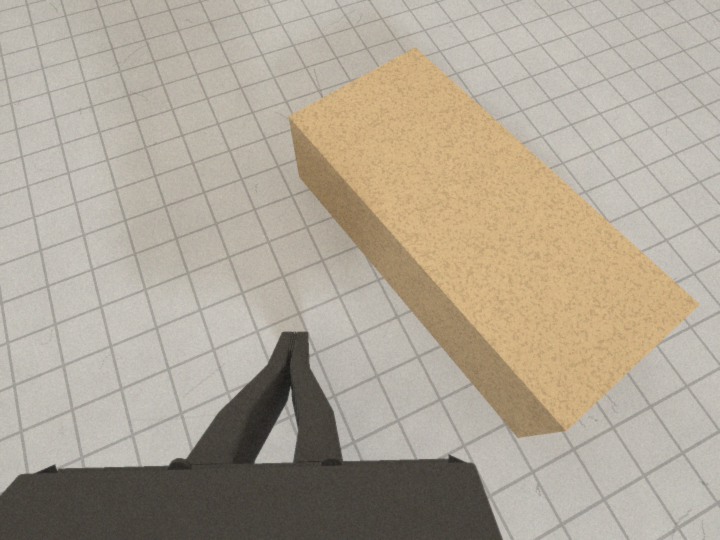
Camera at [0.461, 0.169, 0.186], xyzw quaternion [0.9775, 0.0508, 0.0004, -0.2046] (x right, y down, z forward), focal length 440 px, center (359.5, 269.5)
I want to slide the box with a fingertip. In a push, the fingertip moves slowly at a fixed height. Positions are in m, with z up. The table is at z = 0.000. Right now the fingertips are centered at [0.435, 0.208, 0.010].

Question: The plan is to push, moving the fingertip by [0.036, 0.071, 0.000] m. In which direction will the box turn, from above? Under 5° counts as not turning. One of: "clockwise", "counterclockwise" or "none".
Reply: clockwise
